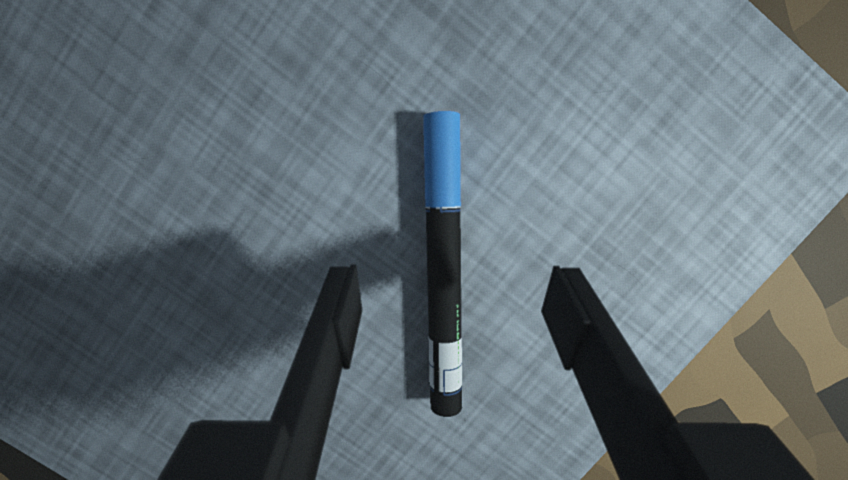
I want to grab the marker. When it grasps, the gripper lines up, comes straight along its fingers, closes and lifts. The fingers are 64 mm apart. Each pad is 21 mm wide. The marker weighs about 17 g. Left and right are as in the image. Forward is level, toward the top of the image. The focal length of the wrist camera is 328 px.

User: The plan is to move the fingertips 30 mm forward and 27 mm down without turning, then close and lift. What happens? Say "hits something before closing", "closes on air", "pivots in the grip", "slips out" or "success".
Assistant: closes on air

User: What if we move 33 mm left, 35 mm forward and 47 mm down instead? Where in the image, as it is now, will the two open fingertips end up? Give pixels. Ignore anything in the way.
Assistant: (307, 186) and (443, 186)

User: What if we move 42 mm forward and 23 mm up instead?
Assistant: (338, 155) and (587, 156)

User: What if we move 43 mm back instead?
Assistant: (363, 404) and (539, 405)

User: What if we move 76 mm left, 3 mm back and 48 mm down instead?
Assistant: (224, 265) and (355, 266)

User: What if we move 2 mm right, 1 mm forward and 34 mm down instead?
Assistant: (379, 265) and (523, 265)
